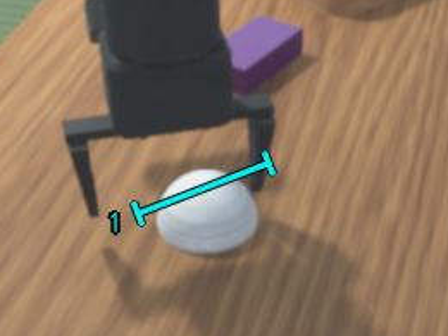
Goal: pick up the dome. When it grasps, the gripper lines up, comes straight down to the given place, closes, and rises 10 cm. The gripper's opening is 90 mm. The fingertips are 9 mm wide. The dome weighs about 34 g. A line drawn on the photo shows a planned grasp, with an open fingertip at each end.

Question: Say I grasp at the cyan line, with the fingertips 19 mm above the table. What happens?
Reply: It slips out of the fingers as they lift.
